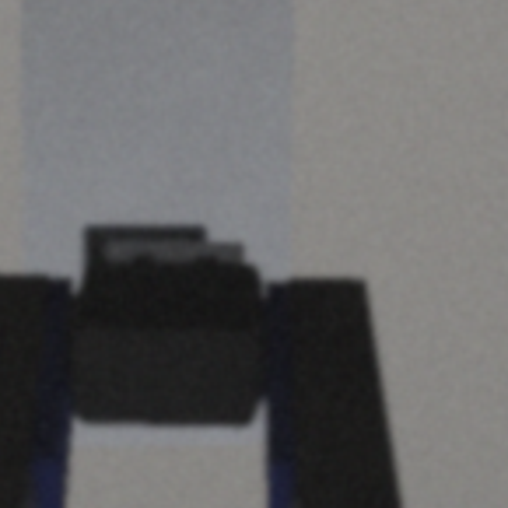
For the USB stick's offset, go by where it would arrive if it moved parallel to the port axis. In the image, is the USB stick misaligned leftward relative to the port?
No
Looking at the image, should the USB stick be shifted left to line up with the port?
Yes
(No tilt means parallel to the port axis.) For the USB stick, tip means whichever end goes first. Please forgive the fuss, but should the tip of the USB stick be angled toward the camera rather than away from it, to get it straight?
Yes
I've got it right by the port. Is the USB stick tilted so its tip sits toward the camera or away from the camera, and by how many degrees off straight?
Tip away from the camera, 7°
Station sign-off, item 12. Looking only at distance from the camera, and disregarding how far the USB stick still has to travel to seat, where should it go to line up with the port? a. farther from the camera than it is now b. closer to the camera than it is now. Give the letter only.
a
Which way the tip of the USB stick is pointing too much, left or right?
It points too much to the right.
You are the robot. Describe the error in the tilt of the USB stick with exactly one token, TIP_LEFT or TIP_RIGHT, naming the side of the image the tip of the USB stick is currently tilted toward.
TIP_RIGHT
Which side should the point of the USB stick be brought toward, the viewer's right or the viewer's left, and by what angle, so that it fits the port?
The viewer's left, 3°
